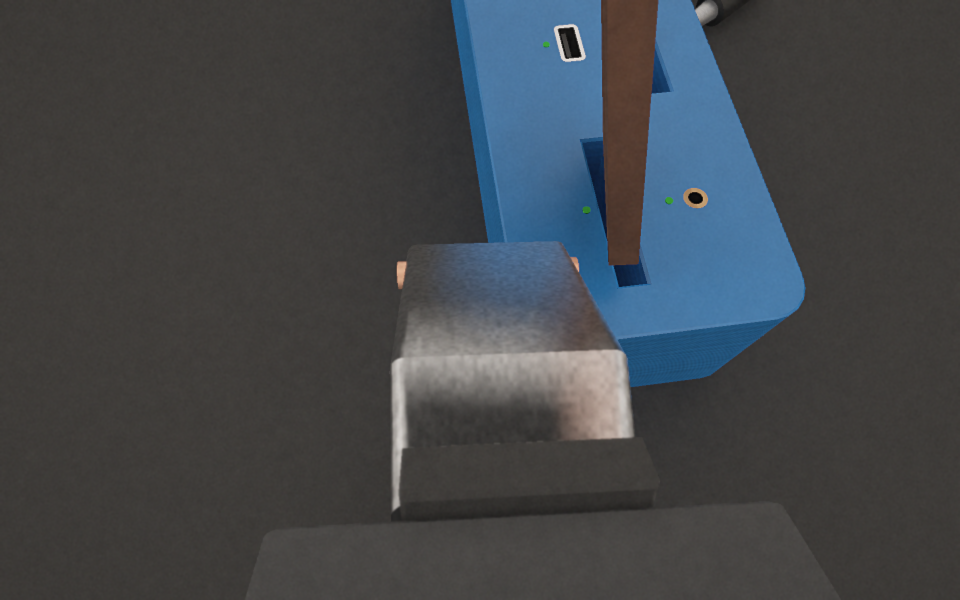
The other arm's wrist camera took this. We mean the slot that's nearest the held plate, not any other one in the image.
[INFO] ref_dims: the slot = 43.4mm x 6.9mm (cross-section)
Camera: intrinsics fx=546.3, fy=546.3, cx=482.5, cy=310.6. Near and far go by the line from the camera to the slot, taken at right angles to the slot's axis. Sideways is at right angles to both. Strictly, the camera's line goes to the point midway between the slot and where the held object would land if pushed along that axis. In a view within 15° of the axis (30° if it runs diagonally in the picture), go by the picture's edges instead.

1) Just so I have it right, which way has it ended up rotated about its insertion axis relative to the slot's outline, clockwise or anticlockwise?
Clockwise

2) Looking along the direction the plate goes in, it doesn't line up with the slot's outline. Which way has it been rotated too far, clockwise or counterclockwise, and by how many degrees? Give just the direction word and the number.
clockwise 11

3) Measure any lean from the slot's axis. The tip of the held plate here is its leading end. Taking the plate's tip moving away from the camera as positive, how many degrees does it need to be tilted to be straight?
3°

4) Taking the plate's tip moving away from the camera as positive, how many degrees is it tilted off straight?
-3°

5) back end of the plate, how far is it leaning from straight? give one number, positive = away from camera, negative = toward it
+3°

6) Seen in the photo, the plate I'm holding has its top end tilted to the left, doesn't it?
Yes

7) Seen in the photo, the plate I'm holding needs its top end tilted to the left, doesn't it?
No

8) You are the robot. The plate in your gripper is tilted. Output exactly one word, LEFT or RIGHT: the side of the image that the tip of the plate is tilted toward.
RIGHT
